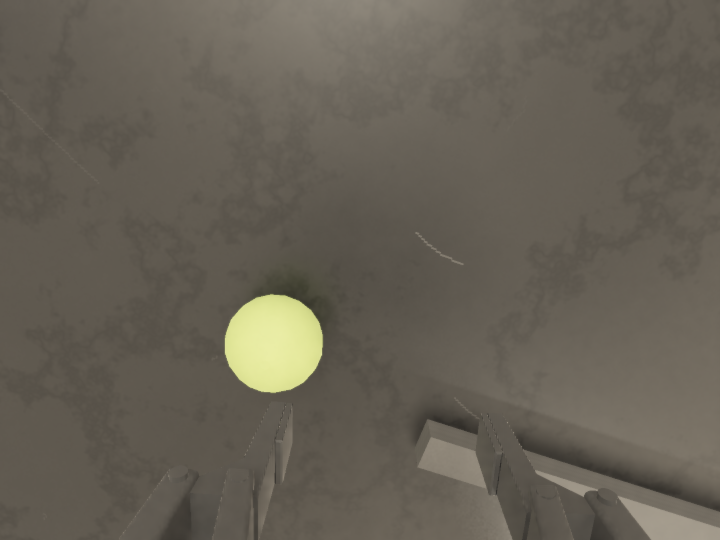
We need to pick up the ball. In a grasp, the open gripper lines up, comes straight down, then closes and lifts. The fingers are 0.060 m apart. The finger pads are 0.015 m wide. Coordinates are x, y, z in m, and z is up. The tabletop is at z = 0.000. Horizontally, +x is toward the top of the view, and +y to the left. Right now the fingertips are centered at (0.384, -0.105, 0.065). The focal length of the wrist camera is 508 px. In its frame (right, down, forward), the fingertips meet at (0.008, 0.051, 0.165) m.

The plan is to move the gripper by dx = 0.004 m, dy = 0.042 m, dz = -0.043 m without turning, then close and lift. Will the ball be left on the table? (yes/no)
no

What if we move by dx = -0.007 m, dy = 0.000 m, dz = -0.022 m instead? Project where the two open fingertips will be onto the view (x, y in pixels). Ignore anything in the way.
(302, 406) and (463, 414)

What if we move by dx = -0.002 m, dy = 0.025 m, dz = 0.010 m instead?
(208, 446) and (402, 456)

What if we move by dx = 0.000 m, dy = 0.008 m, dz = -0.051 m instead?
(292, 353) and (434, 361)

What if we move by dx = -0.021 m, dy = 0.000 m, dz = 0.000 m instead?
(295, 477) and (473, 486)
